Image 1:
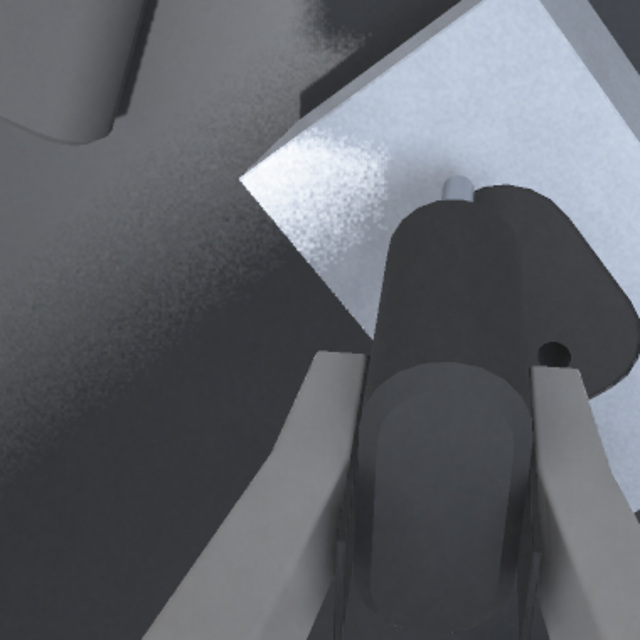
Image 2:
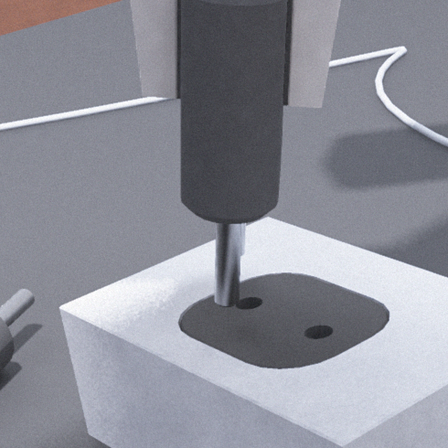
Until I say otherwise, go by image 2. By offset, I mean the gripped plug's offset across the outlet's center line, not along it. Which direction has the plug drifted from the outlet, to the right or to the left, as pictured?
It has drifted to the left.
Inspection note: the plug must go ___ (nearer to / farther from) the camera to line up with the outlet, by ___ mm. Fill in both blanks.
Nearer to, 10.8 mm
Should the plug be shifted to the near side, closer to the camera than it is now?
Yes
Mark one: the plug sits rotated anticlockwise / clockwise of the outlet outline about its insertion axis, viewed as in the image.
clockwise
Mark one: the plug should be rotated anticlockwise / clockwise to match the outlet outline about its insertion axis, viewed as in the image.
anticlockwise
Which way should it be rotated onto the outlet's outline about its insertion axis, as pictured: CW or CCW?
CCW
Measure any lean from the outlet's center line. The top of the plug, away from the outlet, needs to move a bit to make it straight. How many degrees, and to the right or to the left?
9.4° to the left
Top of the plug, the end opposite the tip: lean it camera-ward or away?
Away
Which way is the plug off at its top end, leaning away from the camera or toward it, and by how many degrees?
Toward the camera, 3.6°
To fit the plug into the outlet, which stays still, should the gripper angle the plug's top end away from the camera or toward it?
Angle the top end 3.6 degrees away from the camera.
